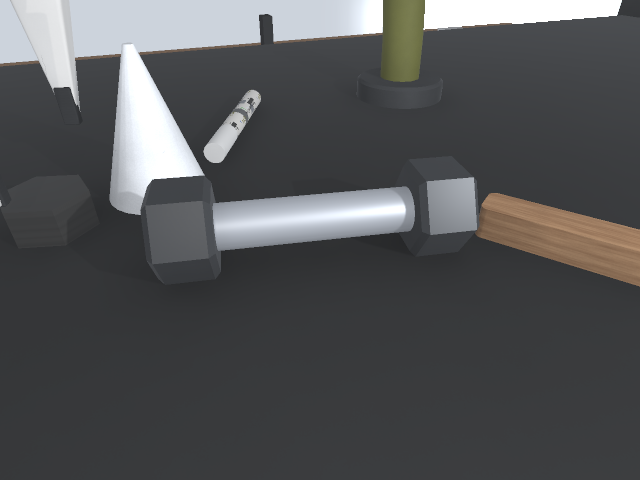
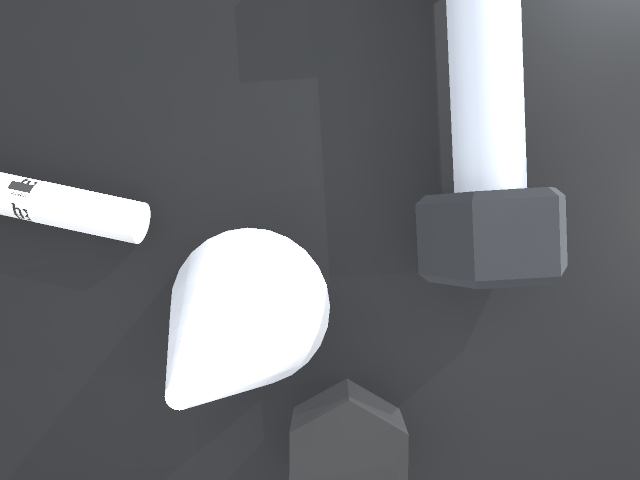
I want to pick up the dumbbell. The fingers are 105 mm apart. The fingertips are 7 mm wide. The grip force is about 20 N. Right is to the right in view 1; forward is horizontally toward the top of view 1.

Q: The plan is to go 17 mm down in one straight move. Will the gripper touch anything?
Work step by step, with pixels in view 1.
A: Path of the gripper's tip: [42, 156] to [52, 183]
Height above the table: 37 mm to 20 mm
Nothing is in the way.
Answer: No.
